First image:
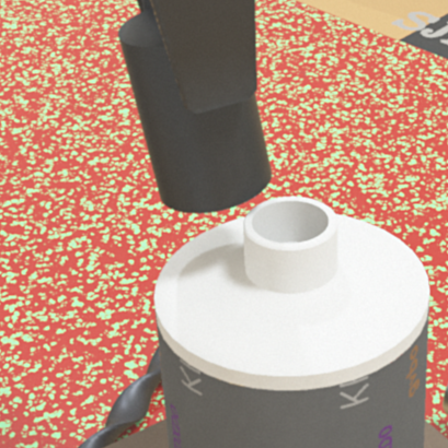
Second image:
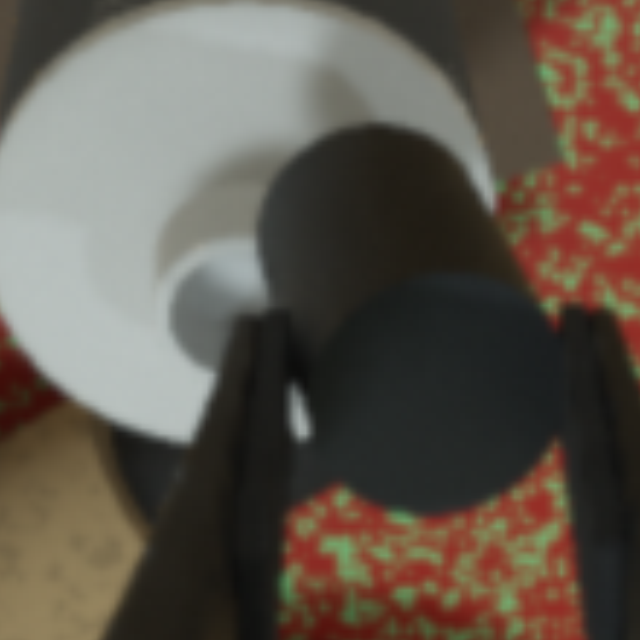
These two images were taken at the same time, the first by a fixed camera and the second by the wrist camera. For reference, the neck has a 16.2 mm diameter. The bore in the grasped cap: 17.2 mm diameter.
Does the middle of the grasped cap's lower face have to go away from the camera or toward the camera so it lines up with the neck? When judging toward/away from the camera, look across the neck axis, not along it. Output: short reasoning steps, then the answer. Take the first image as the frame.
The first image: leading end at (216,185), neck at (290,221)
The second image: leading end at (369,229), neck at (243,315)
Let g be the gap along the axis, d the offset away from the first image's camera, and s the offset to the right in the first image
s ≈ -12.5 mm
In the first image it looks 6.7 mm out along the axis: 0.83 g + 0.56 d + 0.02 s = 6.7
In the second image it looks 11.0 mm across the axis (right is positive): 0.97 d - 0.24 s = 11.0
Solving: g = 2.8 mm, d = 8.2 mm
So: Toward
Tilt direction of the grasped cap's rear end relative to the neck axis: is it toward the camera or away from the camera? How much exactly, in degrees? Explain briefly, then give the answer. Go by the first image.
If it were straight, the grasped cap would be seen about 58° from end-on
It's seen about 63° from end-on
Its rear end leans 63 - 58 = 5° away from the camera, so its leading end points toward the camera
So: 5° away
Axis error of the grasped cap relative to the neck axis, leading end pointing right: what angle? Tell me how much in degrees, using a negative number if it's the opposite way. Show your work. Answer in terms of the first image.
Leading end at (216,185)
10 mm back along its center line: (204,134)
If it were straight, that would be at (213,135)
The difference has a component of 8.7 px left
At about 5.9 px/mm, that's 8.7 / 5.9 = 1.5 mm
Its rear end leans asin(1.5 / 10) = 9° that way, so its leading end points right
So: 9
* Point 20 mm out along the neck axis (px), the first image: (287,119)
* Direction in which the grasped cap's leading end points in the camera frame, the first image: [0.15, 0.87, 0.47]
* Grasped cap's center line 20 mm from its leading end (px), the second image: (412,331)
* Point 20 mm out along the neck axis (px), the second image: (246,451)
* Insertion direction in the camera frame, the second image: [-0.08, -0.43, 0.90]
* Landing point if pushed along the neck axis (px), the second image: (367,213)
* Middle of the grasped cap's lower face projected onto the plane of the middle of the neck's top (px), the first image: (217,198)
